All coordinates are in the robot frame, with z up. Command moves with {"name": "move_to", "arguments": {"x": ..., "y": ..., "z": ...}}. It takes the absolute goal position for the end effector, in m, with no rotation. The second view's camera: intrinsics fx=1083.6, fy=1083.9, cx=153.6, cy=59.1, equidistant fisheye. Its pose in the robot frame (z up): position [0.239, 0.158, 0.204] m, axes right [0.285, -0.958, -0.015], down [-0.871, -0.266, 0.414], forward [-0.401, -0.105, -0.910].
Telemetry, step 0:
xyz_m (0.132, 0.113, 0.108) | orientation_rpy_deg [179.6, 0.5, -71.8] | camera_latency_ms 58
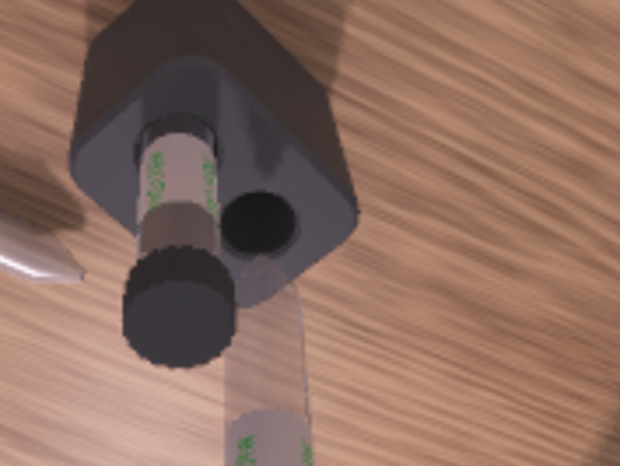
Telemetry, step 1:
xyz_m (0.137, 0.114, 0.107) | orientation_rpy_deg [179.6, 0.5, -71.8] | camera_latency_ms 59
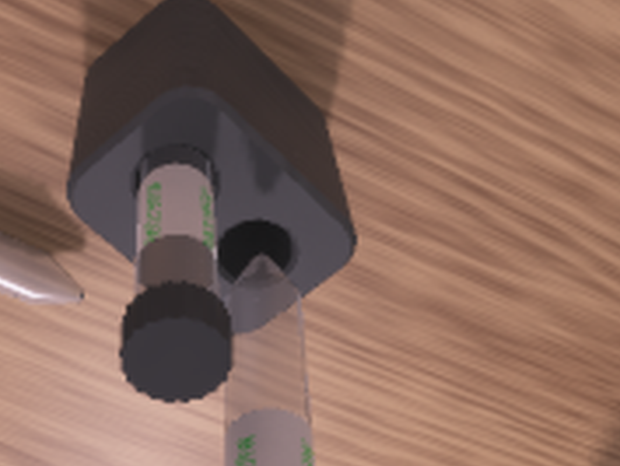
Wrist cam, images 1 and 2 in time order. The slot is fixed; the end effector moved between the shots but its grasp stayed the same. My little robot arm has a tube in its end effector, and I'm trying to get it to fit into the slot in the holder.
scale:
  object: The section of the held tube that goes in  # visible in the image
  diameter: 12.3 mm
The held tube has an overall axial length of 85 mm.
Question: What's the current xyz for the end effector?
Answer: (0.137, 0.114, 0.107)

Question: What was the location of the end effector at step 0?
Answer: (0.132, 0.113, 0.108)

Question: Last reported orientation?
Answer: [179.6, 0.5, -71.8]
